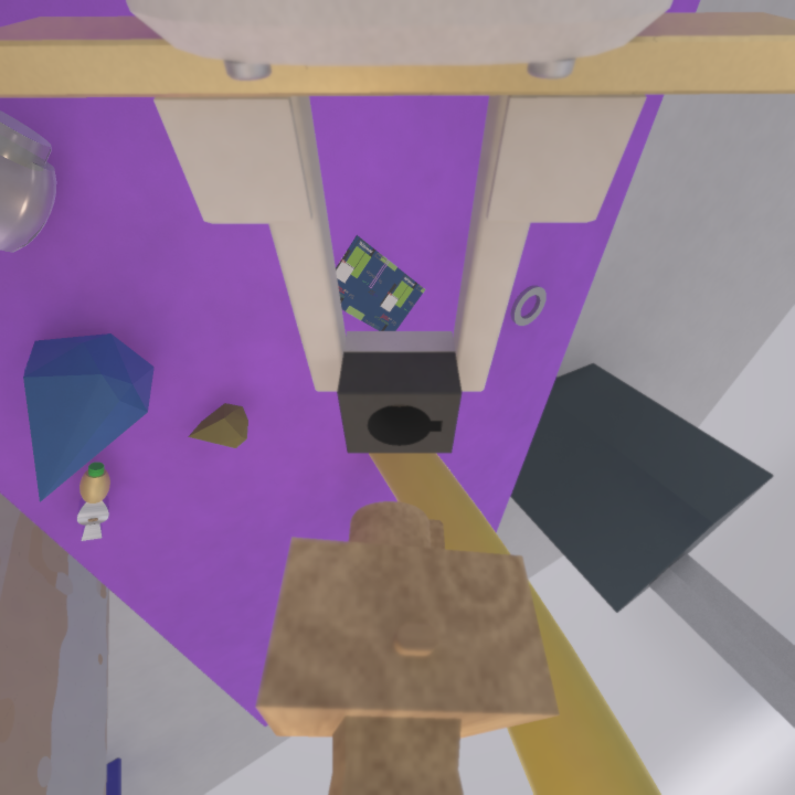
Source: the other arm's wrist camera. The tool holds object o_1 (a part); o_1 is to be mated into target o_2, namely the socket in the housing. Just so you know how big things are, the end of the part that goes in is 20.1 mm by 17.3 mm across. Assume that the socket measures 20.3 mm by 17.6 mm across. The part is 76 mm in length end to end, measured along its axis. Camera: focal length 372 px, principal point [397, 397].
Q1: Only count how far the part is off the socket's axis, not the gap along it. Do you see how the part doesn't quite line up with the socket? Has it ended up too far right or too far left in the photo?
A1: It's ended up too far left.
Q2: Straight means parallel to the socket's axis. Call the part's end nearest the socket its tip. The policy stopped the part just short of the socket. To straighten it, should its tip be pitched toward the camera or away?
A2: Its tip should be pitched toward the camera.
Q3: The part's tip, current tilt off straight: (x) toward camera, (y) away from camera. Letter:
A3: y
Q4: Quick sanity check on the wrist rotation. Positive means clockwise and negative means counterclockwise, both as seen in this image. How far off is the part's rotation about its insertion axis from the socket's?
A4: 10.2°
